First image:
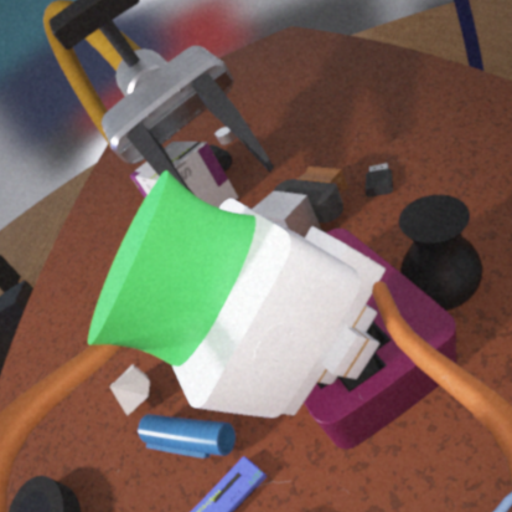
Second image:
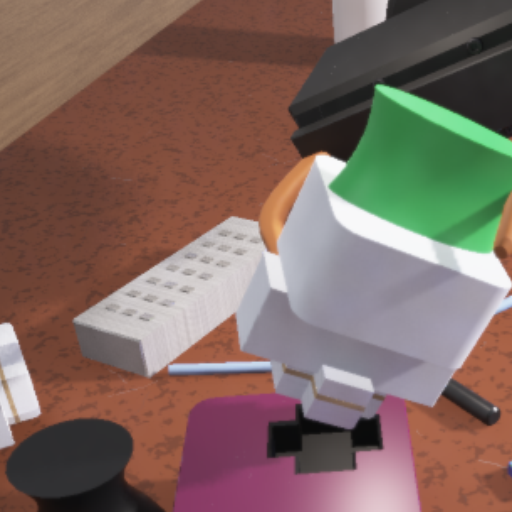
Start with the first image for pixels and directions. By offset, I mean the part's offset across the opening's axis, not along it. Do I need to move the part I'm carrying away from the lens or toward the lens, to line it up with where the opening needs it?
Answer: I need to move it away from the lens.

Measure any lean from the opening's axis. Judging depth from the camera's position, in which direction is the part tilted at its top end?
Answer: Toward the camera's position

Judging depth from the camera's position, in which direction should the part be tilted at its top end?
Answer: Away from the camera's position

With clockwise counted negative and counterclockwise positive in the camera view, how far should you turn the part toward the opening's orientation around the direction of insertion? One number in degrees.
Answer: -8°

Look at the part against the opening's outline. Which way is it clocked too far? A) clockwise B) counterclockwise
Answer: B

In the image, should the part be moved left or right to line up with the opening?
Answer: Left

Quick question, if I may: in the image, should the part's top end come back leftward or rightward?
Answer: It should come back 28° rightward.
